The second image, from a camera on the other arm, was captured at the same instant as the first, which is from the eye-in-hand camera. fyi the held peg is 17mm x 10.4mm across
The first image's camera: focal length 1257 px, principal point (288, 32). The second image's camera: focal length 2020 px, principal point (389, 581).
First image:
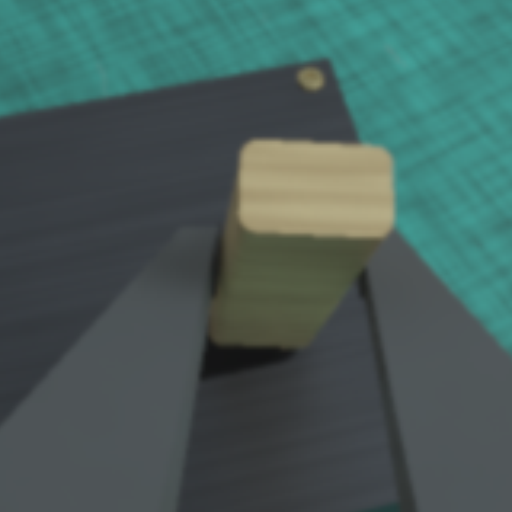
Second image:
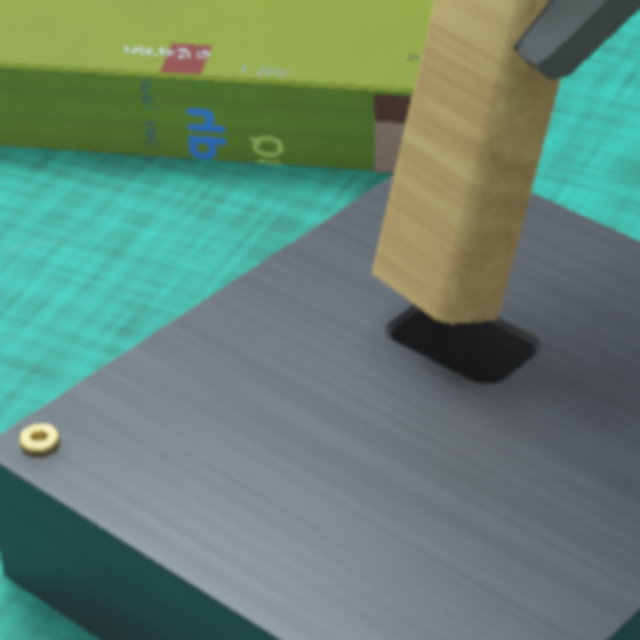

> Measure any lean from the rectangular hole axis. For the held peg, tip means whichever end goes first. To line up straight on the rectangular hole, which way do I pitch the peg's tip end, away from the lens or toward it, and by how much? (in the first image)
Toward the lens, 19°
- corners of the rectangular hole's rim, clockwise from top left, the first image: (176, 318), (279, 296), (296, 355), (189, 379)
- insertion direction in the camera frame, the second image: [0.01, 0.71, 0.70]
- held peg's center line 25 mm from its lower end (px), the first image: (275, 281)
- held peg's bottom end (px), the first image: (261, 313)
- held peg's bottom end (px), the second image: (434, 293)
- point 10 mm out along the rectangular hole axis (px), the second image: (464, 275)
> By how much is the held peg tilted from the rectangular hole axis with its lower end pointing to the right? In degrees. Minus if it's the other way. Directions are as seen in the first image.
-4
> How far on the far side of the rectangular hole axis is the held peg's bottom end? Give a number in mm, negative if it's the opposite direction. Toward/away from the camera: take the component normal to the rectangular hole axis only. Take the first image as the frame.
+1
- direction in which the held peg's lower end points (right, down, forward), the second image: [-0.21, 0.85, 0.48]
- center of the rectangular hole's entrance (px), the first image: (235, 337)
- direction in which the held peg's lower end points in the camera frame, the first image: [-0.10, 0.39, 0.91]
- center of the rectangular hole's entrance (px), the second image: (463, 337)
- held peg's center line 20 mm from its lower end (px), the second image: (470, 148)
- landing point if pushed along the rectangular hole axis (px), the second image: (434, 325)
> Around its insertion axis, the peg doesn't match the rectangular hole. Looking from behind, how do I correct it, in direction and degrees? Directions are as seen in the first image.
Counter-clockwise by 15°
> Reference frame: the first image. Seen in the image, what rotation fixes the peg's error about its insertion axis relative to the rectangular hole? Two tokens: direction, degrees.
anticlockwise 15
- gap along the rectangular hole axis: 5 mm
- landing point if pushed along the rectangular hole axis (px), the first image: (261, 329)
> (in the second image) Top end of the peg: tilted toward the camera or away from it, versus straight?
Away
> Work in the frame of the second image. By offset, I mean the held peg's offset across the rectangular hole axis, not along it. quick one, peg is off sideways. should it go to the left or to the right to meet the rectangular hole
to the right
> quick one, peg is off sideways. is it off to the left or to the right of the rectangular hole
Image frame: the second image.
to the left
